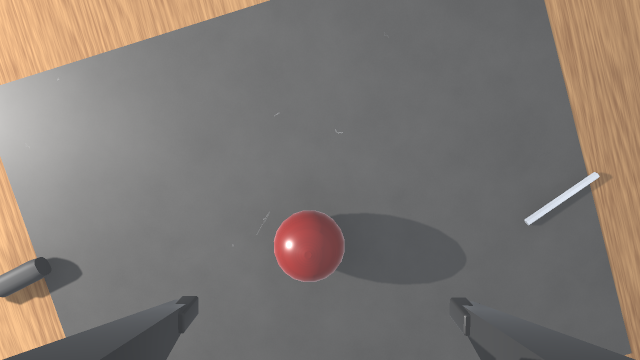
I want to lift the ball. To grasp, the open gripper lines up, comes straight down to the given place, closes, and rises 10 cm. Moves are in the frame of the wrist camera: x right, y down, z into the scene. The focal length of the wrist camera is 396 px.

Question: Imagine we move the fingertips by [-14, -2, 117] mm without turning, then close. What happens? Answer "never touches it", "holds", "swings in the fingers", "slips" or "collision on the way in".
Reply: holds

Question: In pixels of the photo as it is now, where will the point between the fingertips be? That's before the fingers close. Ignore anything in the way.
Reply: [300, 247]

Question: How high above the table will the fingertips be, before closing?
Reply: 28 mm

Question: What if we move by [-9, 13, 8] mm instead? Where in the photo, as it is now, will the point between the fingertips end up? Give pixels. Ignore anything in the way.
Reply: [301, 332]
